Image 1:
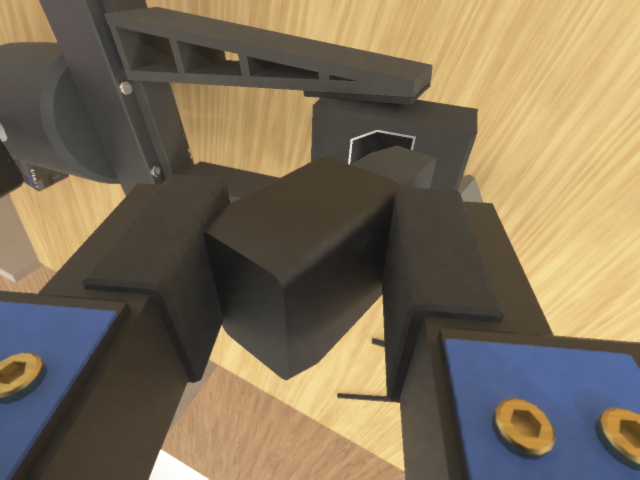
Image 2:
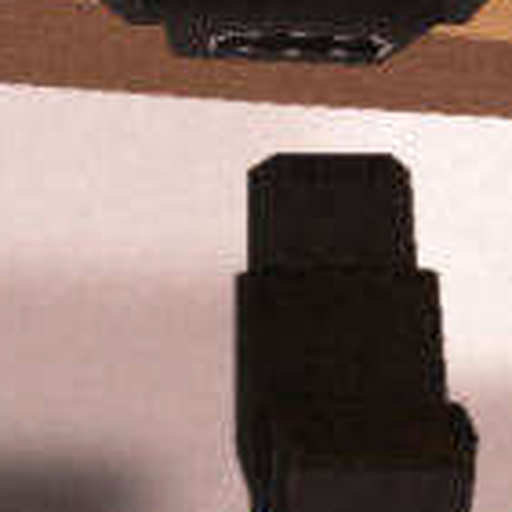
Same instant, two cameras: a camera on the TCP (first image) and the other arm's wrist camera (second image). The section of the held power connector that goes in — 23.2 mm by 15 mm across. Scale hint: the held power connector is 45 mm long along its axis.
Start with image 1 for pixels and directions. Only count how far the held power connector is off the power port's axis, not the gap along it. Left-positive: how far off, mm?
-6.4 mm

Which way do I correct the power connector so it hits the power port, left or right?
left

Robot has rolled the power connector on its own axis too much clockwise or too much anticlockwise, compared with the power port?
anticlockwise

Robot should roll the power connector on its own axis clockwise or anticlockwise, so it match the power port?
clockwise

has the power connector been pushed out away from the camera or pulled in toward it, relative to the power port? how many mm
pulled in toward the camera, 6.2 mm

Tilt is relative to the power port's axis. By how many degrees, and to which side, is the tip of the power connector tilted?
20° to the right
